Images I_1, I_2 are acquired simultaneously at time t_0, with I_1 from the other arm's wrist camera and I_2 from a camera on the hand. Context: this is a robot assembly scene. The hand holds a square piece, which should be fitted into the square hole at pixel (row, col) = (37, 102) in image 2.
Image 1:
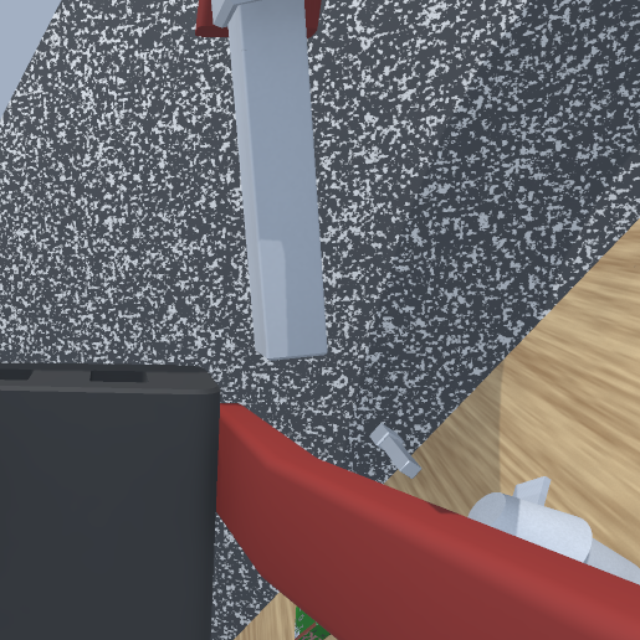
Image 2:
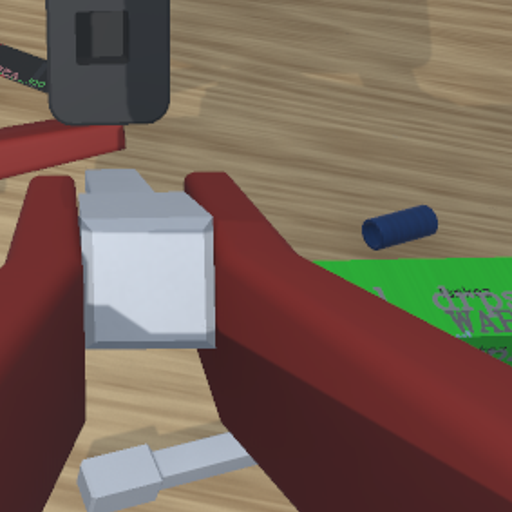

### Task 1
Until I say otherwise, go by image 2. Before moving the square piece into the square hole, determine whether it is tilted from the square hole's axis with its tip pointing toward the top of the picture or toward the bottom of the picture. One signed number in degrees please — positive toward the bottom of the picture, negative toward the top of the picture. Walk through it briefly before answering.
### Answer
Tip at [110, 194]
50 mm back along its center line: [131, 242]
If it were straight, that would be at [136, 294]
The difference has a component of 51.1 px toward the top of the picture
At about 8.22 px/mm, that's 51.1 / 8.22 = 6.2 mm
Its tail end leans asin(6.2 / 50) = 7° that way, so its tip points toward the bottom of the picture
So: 7
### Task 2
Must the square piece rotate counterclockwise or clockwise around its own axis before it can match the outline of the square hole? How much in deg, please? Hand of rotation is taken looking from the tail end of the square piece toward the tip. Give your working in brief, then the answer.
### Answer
Across its tip, its midline runs from [88, 194] to [133, 193]
Matched to the square hole, that would run from [88, 194] to [133, 193]
So it's rolled about 0°
So: 0°
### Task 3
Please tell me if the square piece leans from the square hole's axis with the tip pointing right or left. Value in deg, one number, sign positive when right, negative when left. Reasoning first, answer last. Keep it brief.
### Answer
Tip at [110, 194]
50 mm back along its center line: [131, 242]
If it were straight, that would be at [136, 294]
The difference has a component of 5.7 px left
At about 8.5 px/mm, that's 5.7 / 8.5 = 0.7 mm
Its tail end leans asin(0.7 / 50) = 1° that way, so its tip points right
So: 1
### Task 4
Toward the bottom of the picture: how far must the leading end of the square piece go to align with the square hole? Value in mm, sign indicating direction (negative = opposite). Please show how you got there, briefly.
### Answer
Tip at [110, 194], square hole at [102, 37]
Gap along the axis ≈ 4.0 mm
Pushed straight in, it lands at [109, 189]
Its miss has a component of 151.1 px toward the bottom of the picture
Scale that way ≈ 5.72 px/mm
Offset = 151.1 / 5.72 = 26.4 mm
So: -26.4
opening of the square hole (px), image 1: [118, 376]
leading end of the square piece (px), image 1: [289, 353]
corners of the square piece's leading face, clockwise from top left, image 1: [258, 351], [309, 346], [324, 355], [269, 360]
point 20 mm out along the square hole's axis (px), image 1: [120, 253]
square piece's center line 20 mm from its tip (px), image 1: [280, 225]
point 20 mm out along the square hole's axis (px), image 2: [109, 47]
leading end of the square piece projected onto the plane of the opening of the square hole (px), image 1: [288, 378]
